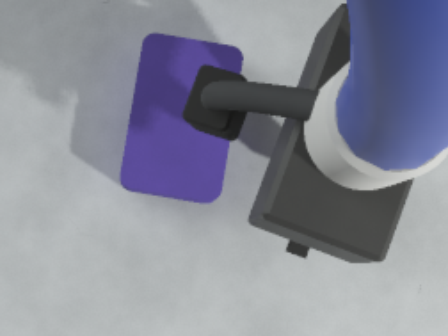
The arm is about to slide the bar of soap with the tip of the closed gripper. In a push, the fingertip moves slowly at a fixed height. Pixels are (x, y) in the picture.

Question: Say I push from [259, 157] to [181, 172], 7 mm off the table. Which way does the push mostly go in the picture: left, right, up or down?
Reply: left

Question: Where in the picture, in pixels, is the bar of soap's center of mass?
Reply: [180, 119]

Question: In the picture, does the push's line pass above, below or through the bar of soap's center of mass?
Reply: Below it

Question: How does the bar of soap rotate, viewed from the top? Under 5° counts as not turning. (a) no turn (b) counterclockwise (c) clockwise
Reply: c
